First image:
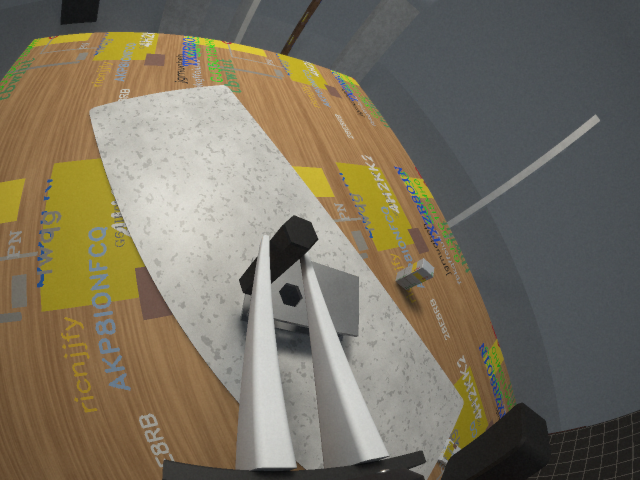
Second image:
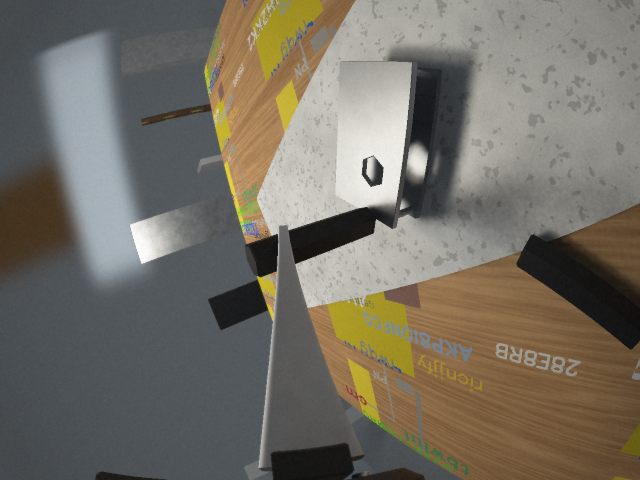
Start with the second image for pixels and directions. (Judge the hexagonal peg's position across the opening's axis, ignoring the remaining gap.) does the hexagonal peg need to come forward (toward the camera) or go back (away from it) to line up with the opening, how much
forward, 18.3 mm
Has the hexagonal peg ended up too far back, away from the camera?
Yes
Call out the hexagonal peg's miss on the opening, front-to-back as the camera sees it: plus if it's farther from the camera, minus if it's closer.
+18.3 mm
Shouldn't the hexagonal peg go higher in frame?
Yes
